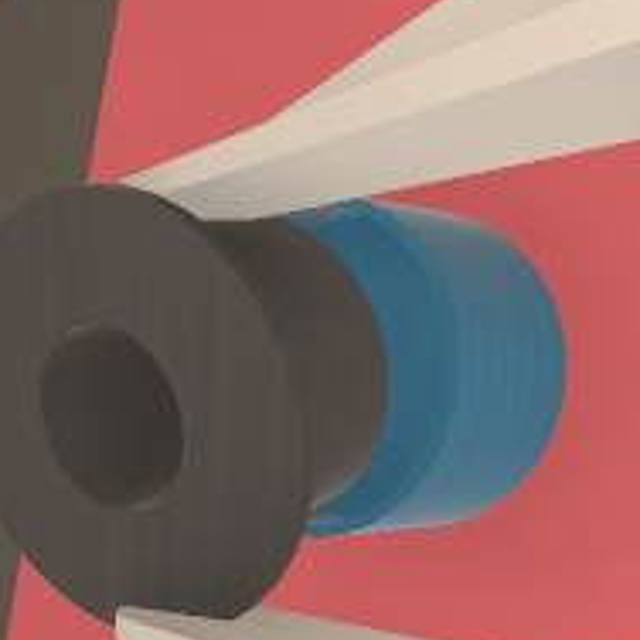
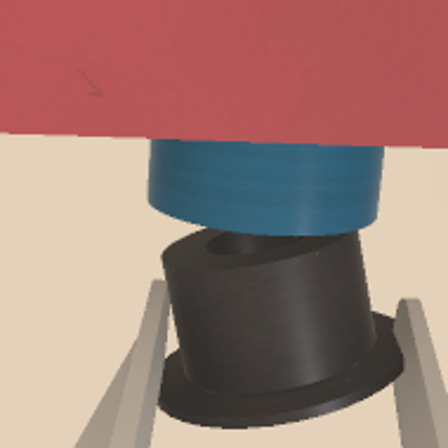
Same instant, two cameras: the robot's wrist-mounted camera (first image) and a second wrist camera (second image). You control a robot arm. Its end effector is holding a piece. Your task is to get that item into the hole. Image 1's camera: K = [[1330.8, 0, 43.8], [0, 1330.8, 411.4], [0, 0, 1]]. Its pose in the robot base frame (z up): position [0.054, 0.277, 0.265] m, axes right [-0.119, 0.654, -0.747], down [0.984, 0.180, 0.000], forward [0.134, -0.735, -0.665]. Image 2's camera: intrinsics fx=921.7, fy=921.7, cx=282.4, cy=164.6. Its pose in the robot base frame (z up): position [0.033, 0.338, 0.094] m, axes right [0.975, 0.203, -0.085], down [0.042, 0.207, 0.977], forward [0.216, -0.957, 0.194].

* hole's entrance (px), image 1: (306, 365)
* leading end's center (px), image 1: (253, 363)
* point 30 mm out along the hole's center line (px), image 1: (134, 359)
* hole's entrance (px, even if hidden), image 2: (262, 203)
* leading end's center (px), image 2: (258, 237)
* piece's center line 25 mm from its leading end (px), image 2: (281, 361)
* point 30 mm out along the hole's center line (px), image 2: (249, 357)
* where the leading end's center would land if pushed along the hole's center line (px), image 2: (261, 200)
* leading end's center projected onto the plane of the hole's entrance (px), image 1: (289, 364)

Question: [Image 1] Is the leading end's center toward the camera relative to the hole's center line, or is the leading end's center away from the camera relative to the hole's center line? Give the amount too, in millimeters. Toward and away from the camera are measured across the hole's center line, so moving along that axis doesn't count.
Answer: away, 2.6 mm

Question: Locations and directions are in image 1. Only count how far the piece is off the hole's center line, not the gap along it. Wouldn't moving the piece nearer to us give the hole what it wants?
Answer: Yes

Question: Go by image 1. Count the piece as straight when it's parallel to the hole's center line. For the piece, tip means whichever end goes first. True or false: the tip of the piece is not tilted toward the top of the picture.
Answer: False

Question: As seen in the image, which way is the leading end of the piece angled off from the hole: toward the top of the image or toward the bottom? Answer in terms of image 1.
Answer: top

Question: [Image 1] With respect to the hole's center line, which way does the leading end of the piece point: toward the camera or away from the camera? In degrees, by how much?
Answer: away, 2°

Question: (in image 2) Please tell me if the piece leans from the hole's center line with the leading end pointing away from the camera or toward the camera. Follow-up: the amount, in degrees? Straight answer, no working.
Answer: away, 1°
